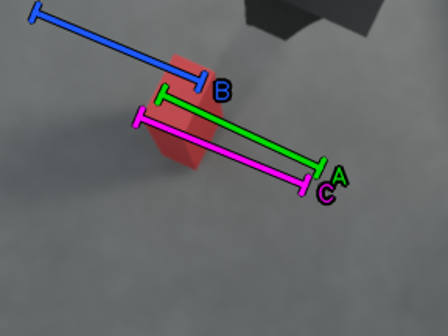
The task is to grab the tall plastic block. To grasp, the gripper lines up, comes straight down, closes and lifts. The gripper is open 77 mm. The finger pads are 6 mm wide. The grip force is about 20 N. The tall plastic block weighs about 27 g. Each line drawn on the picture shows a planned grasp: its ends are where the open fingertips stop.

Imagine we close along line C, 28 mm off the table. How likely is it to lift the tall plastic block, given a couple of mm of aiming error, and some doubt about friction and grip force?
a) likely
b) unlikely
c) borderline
a
